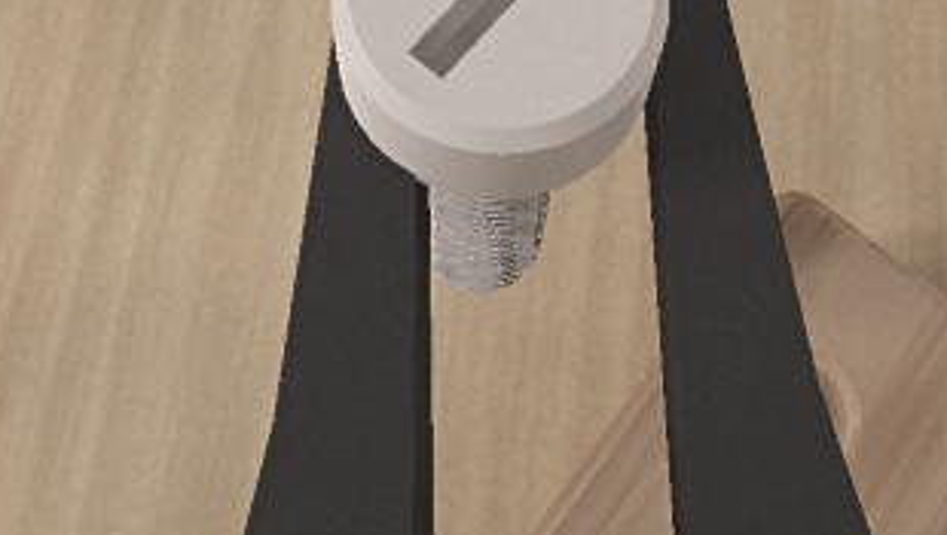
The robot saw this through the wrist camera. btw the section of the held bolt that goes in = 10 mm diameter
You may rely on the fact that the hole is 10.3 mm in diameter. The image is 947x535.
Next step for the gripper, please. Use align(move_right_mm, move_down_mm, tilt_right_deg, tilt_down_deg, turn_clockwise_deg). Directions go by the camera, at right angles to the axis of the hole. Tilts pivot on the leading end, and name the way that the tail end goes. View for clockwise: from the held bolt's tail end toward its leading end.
align(25.5, 13.4, -4, 5, 0)
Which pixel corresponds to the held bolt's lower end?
(482, 235)
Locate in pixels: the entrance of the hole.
(787, 417)
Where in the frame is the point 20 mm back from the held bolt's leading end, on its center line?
(488, 150)
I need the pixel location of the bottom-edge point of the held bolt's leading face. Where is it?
(480, 293)
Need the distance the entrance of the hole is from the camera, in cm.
12.7 cm
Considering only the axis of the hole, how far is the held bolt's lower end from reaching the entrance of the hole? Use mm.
Hard to tell from nearly end-on: probably 5 to 19 mm. A side view would help.
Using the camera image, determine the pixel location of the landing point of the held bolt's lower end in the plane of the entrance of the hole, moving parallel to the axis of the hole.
(485, 252)
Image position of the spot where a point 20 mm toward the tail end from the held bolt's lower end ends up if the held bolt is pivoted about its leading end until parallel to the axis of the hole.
(468, 174)
